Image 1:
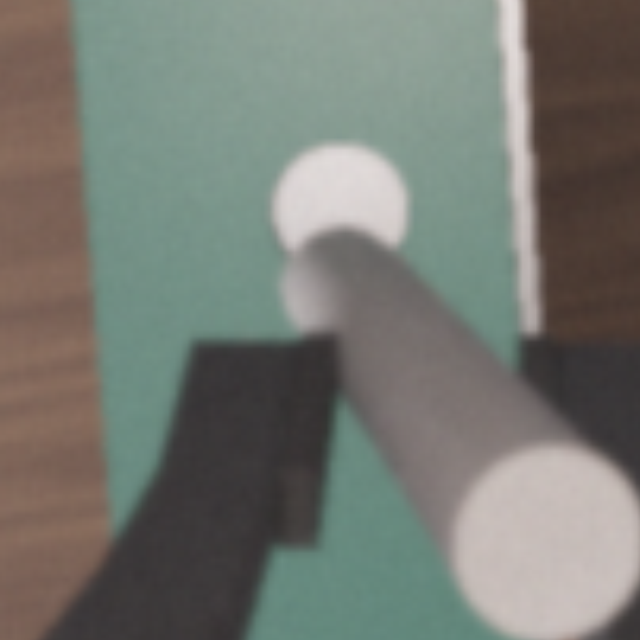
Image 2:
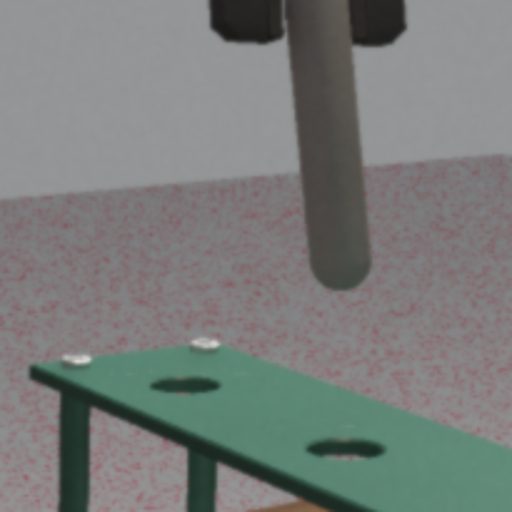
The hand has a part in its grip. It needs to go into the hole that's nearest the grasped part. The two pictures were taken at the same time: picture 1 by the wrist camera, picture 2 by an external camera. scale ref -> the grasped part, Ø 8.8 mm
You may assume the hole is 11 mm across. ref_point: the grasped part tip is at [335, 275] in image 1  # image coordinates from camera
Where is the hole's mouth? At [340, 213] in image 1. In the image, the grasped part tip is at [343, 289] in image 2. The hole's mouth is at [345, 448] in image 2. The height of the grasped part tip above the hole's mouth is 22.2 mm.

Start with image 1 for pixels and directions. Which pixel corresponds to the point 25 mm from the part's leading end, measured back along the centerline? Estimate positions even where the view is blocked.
[383, 335]
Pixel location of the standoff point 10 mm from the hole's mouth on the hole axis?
[339, 230]
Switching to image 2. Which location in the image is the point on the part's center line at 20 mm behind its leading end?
[330, 149]
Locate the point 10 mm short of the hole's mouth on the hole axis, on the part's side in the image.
[346, 377]
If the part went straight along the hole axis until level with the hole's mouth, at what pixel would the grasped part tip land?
[339, 445]
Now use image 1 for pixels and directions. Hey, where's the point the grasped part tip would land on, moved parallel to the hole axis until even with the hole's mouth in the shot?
[339, 233]
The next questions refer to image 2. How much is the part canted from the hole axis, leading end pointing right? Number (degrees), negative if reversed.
7
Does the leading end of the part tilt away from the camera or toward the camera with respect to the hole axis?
Away
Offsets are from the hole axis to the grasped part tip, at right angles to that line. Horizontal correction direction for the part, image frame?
right
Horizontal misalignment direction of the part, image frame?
left
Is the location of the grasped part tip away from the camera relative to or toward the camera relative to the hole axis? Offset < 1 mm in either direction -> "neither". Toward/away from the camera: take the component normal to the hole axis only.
Away
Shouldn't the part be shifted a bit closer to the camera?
Yes
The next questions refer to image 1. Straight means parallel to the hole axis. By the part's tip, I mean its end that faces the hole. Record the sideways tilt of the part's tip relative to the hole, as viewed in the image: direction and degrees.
Left, 8°
